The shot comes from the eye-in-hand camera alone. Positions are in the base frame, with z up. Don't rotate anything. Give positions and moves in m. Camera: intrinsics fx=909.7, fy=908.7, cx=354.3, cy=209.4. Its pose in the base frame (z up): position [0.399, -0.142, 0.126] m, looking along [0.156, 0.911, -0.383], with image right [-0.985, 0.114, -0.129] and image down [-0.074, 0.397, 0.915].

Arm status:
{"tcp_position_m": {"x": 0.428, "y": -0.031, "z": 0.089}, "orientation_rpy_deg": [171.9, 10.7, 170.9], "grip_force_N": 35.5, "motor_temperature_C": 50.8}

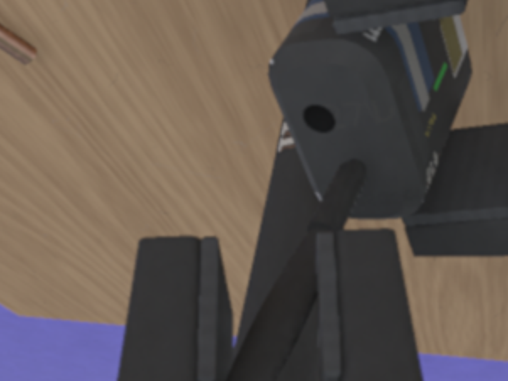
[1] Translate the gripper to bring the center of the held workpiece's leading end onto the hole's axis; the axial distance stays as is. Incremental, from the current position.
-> {"x": 0.005, "y": -0.007, "z": -0.004}
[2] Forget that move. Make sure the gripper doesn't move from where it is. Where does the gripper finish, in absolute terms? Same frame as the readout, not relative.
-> {"x": 0.428, "y": -0.031, "z": 0.089}
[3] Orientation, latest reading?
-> [171.9, 10.7, 170.9]
